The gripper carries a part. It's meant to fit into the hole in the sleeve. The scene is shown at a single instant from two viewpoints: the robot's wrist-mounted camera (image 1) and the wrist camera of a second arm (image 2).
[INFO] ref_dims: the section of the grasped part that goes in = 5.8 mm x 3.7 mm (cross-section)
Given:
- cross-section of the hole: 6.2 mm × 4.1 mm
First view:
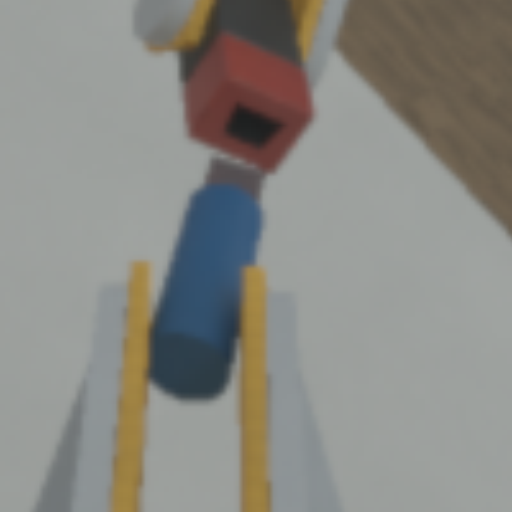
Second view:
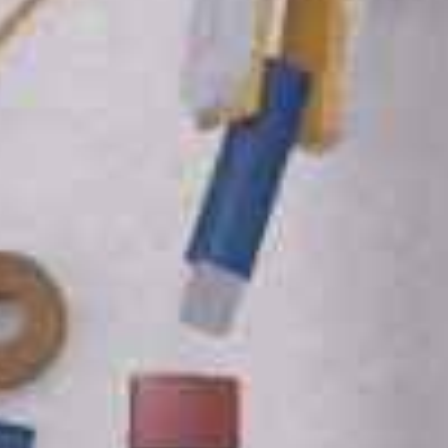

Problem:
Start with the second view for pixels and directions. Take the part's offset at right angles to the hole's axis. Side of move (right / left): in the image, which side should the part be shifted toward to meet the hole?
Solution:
Left

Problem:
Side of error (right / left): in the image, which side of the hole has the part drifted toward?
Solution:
Right

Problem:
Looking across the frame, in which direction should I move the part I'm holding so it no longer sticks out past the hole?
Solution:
To the left.

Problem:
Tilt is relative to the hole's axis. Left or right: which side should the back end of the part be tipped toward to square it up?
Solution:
Left

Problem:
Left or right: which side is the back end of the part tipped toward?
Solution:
Right

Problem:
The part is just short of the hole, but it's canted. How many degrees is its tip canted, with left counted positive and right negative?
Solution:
+17°

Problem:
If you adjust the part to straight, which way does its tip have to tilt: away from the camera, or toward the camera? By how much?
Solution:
Toward the camera, 2 degrees

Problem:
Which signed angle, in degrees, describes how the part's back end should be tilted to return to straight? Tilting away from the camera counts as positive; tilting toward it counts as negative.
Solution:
+2°

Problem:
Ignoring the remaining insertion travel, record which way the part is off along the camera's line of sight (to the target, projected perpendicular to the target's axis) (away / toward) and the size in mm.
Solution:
Away, 2 mm
